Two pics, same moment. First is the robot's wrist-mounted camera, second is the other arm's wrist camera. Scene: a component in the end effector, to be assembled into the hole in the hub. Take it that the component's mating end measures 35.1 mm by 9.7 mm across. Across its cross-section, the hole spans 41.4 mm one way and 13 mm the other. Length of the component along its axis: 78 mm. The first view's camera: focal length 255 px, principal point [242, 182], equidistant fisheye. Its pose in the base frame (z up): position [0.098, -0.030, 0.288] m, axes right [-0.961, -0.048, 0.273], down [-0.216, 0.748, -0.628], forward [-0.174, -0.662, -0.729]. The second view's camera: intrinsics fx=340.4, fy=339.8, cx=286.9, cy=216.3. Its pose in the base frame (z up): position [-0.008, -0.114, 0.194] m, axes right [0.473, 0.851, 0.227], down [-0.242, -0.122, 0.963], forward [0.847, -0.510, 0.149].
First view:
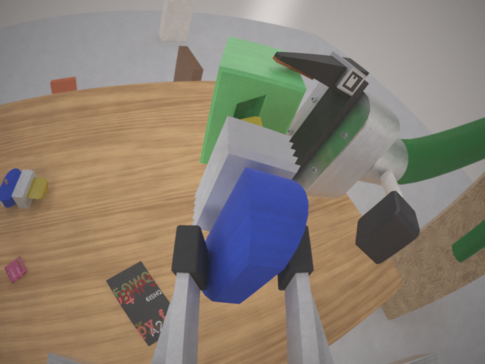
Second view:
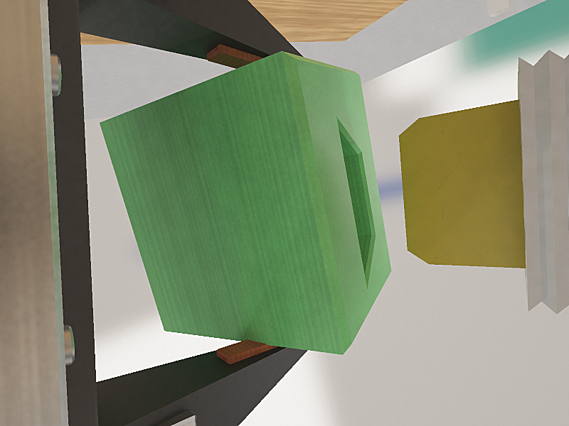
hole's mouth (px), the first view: [243, 125]
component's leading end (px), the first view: [236, 136]
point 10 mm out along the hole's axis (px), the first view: [242, 136]
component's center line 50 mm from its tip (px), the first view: [240, 217]
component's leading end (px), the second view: [407, 192]
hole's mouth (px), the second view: [361, 200]
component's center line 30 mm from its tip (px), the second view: [553, 182]
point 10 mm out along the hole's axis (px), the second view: [399, 196]
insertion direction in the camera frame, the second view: [-0.85, 0.08, 0.51]
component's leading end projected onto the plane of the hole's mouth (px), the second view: [364, 197]
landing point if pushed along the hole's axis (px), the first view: [237, 124]
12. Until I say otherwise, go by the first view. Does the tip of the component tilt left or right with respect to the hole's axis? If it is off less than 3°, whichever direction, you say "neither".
left
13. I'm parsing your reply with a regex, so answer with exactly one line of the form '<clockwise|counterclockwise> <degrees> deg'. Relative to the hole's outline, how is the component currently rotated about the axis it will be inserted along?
clockwise 8 deg
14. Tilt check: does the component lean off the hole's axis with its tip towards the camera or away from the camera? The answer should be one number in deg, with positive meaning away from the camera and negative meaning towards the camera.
+1
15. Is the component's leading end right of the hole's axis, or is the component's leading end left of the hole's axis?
left
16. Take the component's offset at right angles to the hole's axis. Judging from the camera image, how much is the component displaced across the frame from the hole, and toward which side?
3 mm toward the left
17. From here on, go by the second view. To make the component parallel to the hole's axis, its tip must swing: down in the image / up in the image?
down
